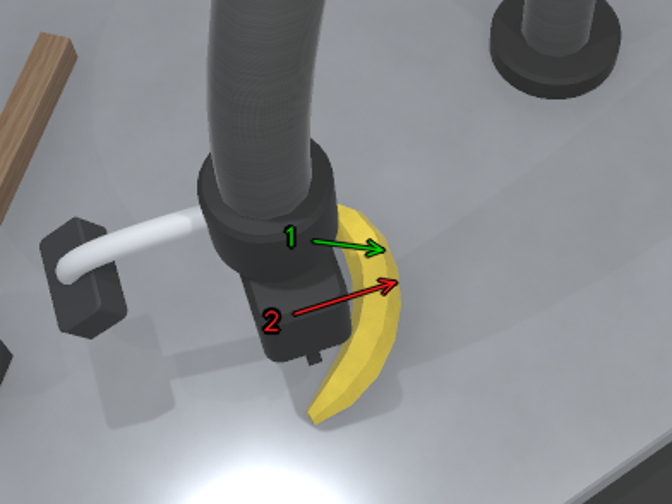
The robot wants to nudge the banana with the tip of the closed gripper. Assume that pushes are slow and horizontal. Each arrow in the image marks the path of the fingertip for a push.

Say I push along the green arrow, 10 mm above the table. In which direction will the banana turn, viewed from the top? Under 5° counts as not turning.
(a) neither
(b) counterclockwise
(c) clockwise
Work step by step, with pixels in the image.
The push goes from [313, 241] to [381, 250].
In the image, it goes mostly right.
The center of mass is at [363, 304].
The push's line passes above the center of mass.
Pushing right, above the center of mass, turns it clockwise.
Answer: c
